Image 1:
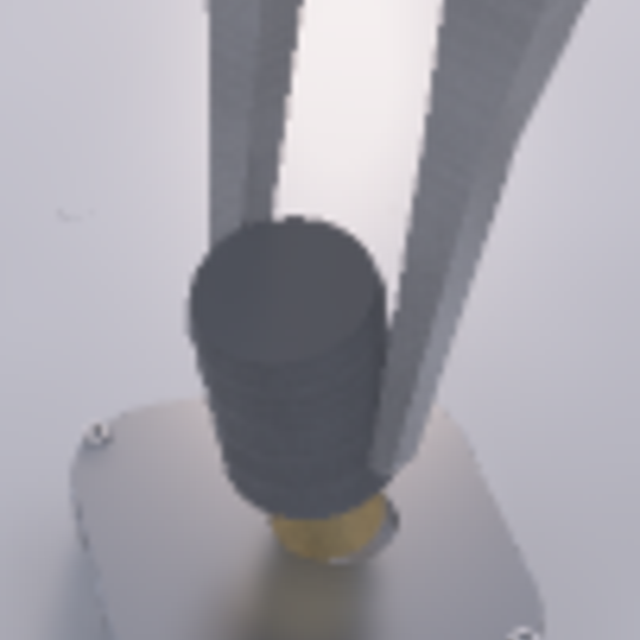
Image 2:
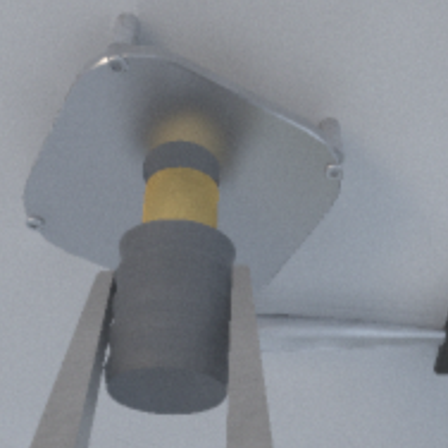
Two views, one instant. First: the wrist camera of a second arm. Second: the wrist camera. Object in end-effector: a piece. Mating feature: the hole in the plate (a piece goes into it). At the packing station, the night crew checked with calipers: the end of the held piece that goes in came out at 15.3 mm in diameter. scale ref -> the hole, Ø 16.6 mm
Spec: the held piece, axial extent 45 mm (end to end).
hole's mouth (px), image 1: [336, 518]
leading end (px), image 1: [327, 513]
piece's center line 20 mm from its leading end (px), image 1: [309, 422]
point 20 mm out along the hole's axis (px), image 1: [348, 407]
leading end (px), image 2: [182, 189]
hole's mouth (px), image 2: [182, 173]
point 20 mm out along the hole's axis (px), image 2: [174, 237]
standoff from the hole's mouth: 2.4 mm
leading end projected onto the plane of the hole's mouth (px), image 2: [183, 181]
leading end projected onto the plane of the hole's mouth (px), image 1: [326, 526]

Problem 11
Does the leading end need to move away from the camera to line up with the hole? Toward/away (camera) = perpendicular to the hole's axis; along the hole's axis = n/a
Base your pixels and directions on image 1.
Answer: yes

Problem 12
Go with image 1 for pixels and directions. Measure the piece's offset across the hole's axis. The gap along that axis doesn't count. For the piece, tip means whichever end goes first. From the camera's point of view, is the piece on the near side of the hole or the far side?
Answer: The near side.

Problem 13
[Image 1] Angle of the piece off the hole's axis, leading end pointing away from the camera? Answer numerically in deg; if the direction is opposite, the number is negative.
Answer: 11

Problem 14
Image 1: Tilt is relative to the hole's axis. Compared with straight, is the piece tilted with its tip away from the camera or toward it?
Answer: It's tilted with its tip away from the camera.

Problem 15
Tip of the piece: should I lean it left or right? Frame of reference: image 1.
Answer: Left.

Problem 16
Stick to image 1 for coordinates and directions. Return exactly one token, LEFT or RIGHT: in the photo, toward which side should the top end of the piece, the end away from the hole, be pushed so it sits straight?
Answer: RIGHT

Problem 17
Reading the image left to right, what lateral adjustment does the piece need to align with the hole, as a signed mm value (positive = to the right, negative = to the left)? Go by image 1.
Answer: +1.3 mm

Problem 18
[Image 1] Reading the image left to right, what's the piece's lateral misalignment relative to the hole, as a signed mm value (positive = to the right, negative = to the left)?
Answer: -1.3 mm

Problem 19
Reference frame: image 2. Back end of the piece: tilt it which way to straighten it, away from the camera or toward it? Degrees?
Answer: Toward the camera, 15°

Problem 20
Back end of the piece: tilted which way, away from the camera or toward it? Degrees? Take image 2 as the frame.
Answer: Away from the camera, 15°
